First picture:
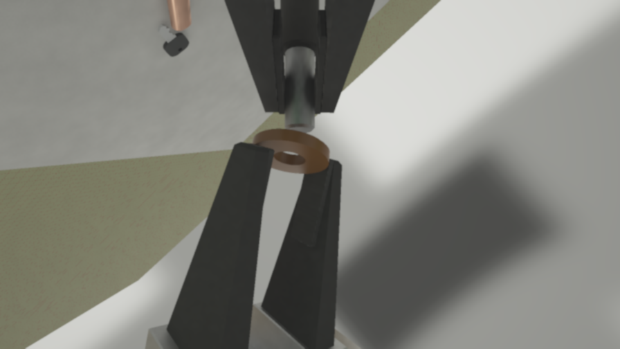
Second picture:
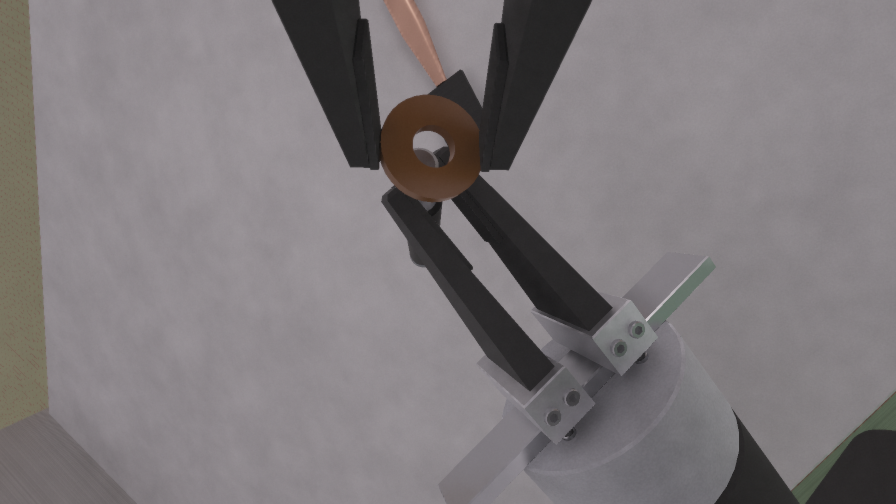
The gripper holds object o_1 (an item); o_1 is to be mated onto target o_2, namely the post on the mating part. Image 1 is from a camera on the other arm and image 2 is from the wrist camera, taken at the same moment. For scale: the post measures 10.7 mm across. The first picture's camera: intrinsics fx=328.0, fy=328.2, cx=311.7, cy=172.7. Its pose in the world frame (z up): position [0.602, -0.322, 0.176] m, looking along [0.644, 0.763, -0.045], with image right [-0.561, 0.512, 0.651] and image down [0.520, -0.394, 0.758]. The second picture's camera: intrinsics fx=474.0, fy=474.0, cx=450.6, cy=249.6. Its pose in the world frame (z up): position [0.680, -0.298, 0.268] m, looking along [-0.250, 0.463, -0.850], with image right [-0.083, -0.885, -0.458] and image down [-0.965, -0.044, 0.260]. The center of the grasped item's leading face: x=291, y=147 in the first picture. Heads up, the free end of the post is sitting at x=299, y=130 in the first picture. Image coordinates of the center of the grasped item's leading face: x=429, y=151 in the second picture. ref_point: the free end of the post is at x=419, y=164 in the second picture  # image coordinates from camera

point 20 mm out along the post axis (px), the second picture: x=417, y=132
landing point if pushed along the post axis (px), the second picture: x=429, y=161
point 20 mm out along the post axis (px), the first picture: x=299, y=186

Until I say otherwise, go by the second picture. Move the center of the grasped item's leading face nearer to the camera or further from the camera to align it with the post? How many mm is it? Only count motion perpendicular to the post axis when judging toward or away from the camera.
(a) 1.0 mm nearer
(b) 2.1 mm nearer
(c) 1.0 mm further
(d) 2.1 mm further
a

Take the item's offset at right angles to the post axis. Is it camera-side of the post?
No.
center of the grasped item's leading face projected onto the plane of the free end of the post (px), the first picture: x=291, y=129

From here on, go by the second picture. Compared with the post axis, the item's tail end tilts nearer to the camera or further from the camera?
nearer

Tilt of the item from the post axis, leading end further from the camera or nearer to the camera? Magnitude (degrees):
further, 4°
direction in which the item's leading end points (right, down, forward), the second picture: [-0.32, 0.12, 0.94]
